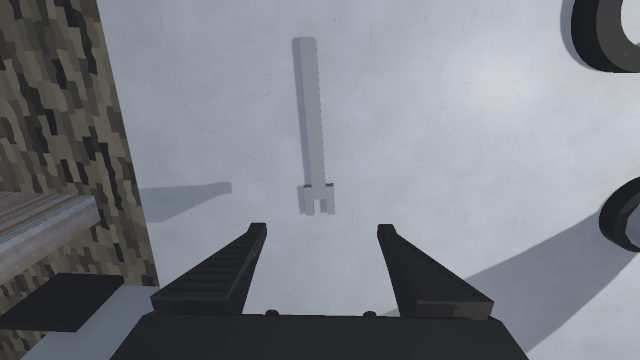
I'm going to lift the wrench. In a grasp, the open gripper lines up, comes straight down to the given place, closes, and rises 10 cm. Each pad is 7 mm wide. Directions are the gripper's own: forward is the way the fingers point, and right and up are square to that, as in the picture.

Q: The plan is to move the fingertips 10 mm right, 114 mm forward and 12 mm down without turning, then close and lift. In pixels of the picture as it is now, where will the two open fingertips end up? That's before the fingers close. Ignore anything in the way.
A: (299, 179) and (364, 180)

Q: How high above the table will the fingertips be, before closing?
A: 18 mm

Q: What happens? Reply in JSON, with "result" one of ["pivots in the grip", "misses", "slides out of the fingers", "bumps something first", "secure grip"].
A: {"result": "misses"}

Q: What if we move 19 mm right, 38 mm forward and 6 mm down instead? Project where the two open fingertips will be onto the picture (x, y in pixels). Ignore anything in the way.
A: (303, 209) and (392, 210)

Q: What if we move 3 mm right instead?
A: (272, 229) and (382, 231)

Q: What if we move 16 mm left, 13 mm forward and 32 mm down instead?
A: (250, 258) and (346, 259)

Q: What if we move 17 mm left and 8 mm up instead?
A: (237, 217) and (349, 218)
